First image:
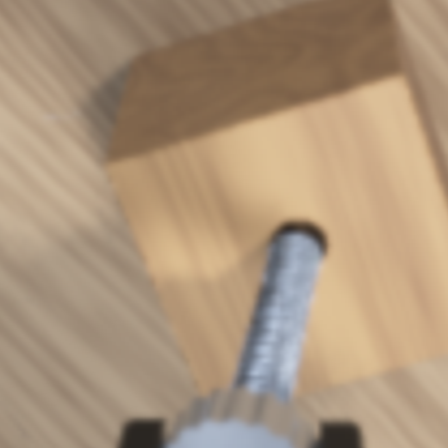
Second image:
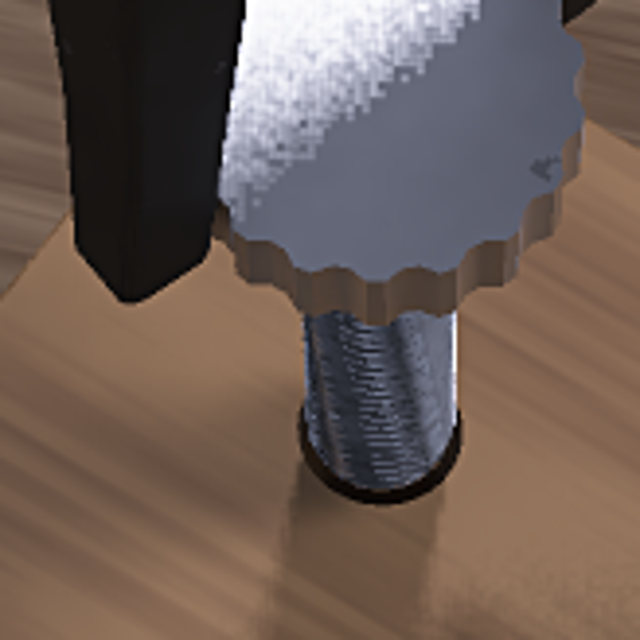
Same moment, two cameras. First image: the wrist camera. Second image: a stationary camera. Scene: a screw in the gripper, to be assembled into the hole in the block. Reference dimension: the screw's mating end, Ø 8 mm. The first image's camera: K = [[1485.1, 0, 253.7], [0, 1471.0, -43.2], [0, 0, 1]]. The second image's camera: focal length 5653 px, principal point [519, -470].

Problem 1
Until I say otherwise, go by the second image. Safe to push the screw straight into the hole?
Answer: No. Tilt the screw's tail end 3° right and 9° away from the camera, pivoting on its tip. Move the screw 1 mm away from the camera. Then slide it straight in.
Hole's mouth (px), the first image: [298, 245]
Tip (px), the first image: [295, 254]
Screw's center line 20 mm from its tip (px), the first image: [275, 335]
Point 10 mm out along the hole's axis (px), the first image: [299, 279]
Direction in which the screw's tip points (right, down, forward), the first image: [0.17, -0.37, 0.91]
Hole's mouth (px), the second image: [380, 430]
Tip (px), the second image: [380, 423]
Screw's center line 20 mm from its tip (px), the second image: [379, 298]
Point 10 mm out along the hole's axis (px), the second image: [392, 344]
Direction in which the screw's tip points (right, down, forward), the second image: [-0.02, 0.46, 0.89]
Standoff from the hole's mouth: 2 mm
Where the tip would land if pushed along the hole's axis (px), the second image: [378, 440]
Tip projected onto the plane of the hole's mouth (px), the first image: [295, 247]
